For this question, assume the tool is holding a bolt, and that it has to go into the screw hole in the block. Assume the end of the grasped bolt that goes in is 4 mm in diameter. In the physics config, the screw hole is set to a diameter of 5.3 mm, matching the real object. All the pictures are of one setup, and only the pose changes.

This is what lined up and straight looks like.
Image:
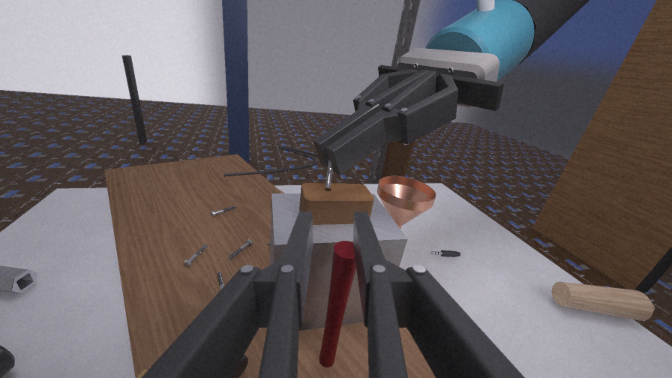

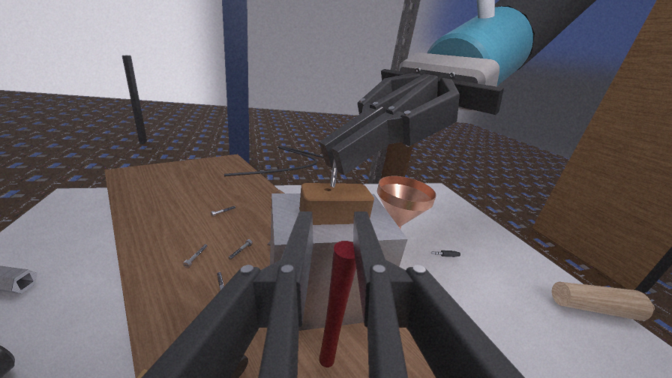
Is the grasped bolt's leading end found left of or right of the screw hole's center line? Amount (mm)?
right, 3.6 mm
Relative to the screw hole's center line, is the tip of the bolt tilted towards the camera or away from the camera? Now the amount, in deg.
away, 3°
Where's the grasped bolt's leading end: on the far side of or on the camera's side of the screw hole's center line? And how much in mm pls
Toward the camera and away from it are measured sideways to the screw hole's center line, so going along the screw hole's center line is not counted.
far side, 6.2 mm
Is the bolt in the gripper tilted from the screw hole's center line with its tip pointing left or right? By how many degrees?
0°
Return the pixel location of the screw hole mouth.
(327, 189)

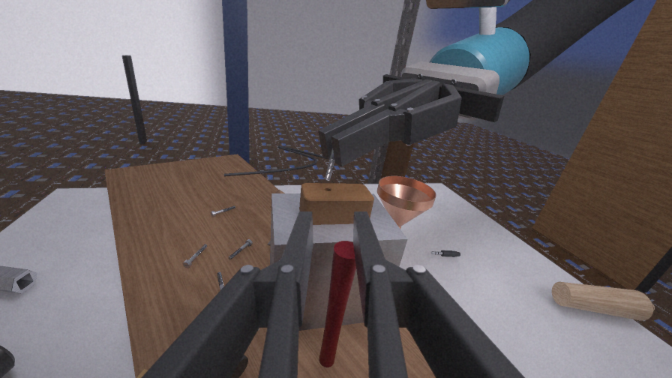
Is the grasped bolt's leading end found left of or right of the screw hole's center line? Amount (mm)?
left, 1.1 mm
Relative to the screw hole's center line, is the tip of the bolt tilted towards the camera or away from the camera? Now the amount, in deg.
towards, 5°
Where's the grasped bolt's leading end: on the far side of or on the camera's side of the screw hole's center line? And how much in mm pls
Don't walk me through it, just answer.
camera's side, 0.4 mm
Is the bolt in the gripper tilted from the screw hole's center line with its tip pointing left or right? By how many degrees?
left, 6°
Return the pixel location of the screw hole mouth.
(327, 189)

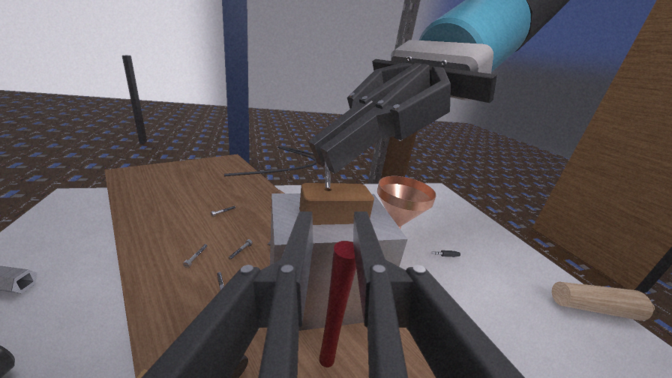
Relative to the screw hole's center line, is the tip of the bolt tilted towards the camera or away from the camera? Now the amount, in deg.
towards, 3°
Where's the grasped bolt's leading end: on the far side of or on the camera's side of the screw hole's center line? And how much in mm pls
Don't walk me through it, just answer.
far side, 1.2 mm
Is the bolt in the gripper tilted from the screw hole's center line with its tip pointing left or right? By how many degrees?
right, 8°
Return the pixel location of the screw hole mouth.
(327, 189)

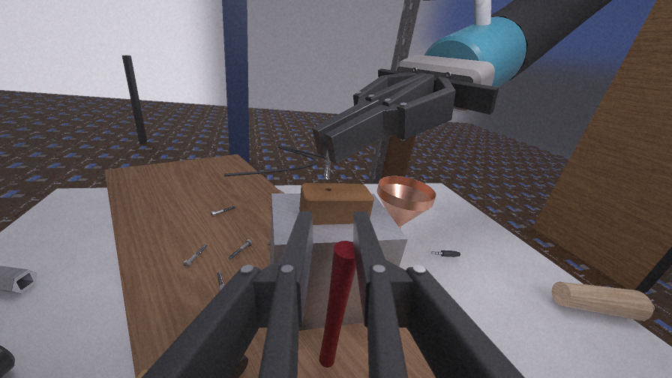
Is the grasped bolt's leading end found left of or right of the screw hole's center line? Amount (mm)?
left, 1.9 mm
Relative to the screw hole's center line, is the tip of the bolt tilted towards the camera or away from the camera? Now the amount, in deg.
towards, 10°
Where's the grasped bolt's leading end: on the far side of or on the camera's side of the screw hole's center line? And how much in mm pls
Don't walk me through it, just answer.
camera's side, 1.7 mm
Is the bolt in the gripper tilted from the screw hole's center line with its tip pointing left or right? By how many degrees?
right, 1°
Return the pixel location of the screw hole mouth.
(327, 189)
